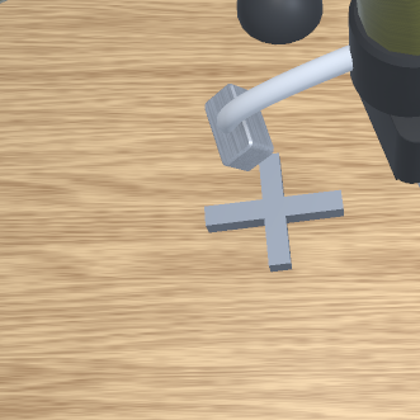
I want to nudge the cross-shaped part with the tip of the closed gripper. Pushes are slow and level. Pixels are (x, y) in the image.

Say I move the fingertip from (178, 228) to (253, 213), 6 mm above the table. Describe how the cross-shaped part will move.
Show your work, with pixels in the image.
In the image, it goes mostly right.
The center of mass is at (274, 211).
The push's line passes through the center of mass.
Pushing right, through the center of mass, slides it with almost no turn.
Answer: It slides along with almost no turn.
